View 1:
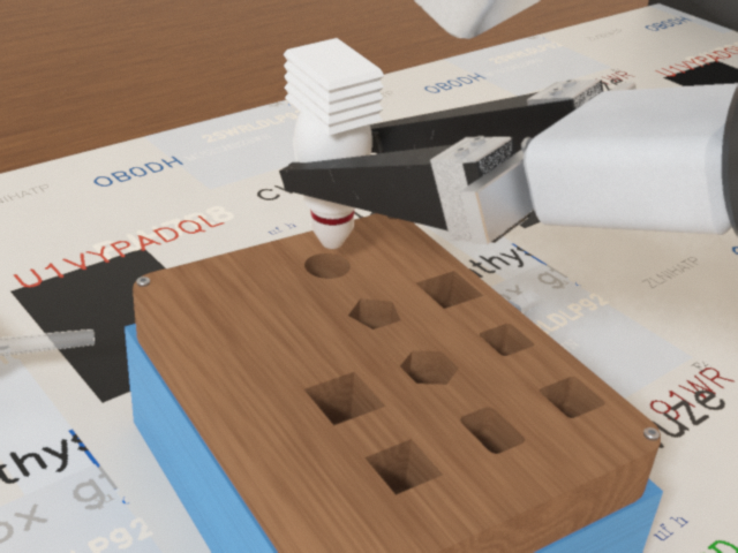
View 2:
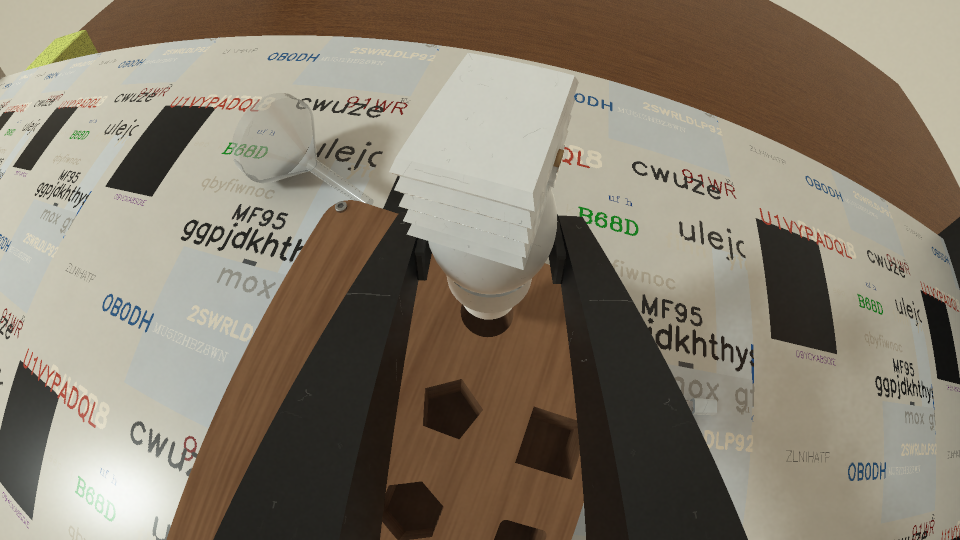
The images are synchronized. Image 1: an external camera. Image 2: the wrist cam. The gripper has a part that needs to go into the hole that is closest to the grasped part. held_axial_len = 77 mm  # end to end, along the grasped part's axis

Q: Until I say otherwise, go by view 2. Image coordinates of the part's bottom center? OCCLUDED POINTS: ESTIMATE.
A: [488, 304]
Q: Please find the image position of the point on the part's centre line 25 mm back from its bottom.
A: [489, 266]
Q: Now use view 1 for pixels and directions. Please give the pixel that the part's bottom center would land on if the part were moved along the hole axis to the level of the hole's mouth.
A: [330, 268]
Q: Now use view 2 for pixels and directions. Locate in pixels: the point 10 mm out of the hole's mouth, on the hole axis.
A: [489, 300]
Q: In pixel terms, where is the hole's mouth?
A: [487, 311]
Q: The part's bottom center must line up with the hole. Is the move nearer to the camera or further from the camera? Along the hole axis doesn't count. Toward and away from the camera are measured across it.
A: further
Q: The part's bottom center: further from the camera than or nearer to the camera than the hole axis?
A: nearer
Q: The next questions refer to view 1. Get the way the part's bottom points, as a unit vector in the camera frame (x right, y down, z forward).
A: [-0.02, 0.79, 0.61]
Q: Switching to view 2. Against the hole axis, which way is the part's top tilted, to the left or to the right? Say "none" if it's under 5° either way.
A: none
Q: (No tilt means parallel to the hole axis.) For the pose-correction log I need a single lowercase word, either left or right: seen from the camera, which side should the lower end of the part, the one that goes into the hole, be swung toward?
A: left
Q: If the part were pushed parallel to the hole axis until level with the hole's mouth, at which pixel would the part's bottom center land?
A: [485, 318]
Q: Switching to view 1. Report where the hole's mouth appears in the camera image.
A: [327, 265]
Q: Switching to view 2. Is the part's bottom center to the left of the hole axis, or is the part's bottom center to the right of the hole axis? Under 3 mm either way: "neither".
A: neither
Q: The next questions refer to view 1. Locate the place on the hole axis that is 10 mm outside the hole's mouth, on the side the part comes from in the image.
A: [328, 244]
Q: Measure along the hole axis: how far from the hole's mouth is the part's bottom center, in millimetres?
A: 12.3 mm
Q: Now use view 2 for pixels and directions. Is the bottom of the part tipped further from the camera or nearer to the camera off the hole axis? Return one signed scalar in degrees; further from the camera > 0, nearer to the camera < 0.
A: 1
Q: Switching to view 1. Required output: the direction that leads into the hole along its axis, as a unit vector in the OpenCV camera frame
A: [-0.06, 0.83, 0.56]
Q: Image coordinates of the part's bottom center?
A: [332, 242]
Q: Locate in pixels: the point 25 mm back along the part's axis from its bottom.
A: [332, 188]
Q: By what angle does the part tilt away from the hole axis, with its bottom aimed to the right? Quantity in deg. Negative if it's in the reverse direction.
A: 2
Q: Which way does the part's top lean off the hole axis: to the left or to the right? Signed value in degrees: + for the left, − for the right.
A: 2
